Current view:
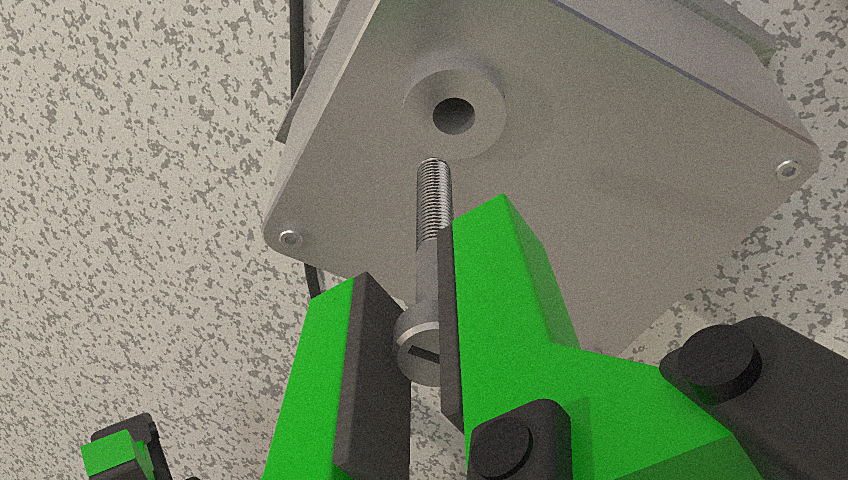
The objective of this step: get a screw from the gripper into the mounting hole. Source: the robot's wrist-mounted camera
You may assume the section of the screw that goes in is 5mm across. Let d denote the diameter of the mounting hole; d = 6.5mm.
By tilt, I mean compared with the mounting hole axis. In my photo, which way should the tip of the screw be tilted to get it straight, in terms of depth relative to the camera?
Toward the camera
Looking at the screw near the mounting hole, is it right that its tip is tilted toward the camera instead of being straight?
No
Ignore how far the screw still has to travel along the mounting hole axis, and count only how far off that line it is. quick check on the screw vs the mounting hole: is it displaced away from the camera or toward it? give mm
away from the camera, 3.7 mm
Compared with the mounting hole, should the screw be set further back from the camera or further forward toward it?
Further forward
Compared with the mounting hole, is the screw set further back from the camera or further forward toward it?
Further back
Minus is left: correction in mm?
3.0 mm
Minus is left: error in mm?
-3.0 mm
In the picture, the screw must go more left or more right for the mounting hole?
More right
